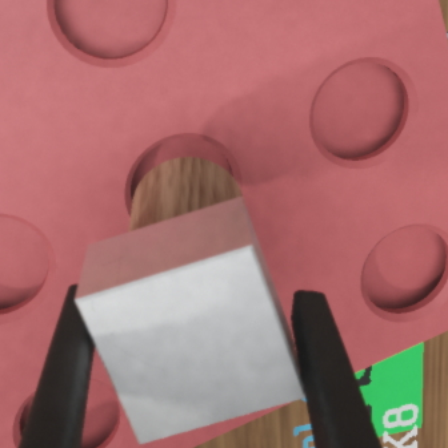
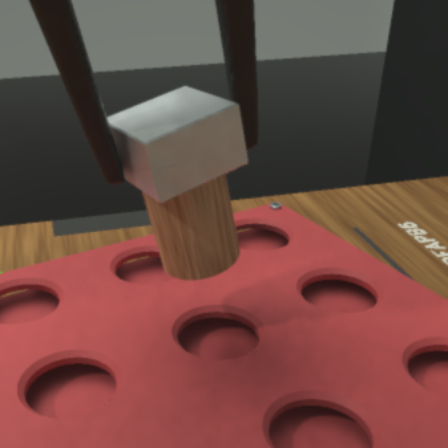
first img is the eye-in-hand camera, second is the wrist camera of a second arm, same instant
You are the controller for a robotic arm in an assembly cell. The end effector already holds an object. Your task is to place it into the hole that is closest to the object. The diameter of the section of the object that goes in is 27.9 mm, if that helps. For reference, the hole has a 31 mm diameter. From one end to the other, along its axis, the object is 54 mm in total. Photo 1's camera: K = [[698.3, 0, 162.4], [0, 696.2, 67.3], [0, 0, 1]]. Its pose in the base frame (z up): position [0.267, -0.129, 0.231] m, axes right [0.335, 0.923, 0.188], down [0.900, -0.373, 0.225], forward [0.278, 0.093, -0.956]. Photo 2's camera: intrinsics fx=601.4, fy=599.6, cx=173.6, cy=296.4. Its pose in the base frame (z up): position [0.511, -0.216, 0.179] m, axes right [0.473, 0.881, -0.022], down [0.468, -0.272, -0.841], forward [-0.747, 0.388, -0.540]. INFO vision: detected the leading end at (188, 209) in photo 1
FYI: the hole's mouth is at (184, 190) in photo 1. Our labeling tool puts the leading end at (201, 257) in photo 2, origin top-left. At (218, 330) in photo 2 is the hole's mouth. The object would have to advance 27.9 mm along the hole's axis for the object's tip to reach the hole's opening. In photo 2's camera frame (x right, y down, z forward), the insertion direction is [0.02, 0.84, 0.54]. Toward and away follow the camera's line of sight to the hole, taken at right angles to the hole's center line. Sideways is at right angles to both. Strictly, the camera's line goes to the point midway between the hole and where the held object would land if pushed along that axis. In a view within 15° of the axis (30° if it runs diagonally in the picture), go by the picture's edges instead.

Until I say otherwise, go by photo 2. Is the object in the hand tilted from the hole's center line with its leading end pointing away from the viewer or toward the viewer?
Away
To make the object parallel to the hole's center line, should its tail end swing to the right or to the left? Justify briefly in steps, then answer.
Leading end at (201, 257)
50 mm back along its center line: (169, 124)
If it were straight, that would be at (201, 116)
The difference has a component of 31.5 px to the left
At about 3.22 px/mm, that's 31.5 / 3.22 = 9.8 mm
Its tail end leans asin(9.8 / 50) = 11° that way, so its leading end points to the right
Answer: Right
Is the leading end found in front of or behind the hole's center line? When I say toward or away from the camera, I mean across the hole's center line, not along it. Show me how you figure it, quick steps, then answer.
Photo 2: leading end at (201, 257), hole at (218, 330)
Photo 1: leading end at (188, 209), hole at (184, 190)
Let g be the gap along the axis, d the offset away from photo 2's camera, and s the offset to the right in photo 2
s ≈ -6.6 mm
In photo 2 it looks 26.1 mm out along the axis: 0.81 g + 0.59 d + 0.01 s = 26.1
In photo 1 it looks 4.5 mm out along the axis: 0.44 g - 0.7 d + 0.56 s = 4.5
Solving: g = 28.0 mm, d = 5.9 mm
Answer: Behind
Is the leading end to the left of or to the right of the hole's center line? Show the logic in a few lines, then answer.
Leading end at (201, 257), hole at (218, 330)
Gap along the axis ≈ 27.9 mm
Pushed straight in, it lands at (201, 321)
Its miss has a component of 17.5 px to the left
Scale that way ≈ 2.65 px/mm
Offset = 17.5 / 2.65 = 6.6 mm
Answer: Left
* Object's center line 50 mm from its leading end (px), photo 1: (192, 336)
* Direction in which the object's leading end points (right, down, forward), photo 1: [0.02, -0.26, 0.97]
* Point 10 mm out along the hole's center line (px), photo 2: (218, 308)
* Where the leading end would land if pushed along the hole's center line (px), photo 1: (166, 168)
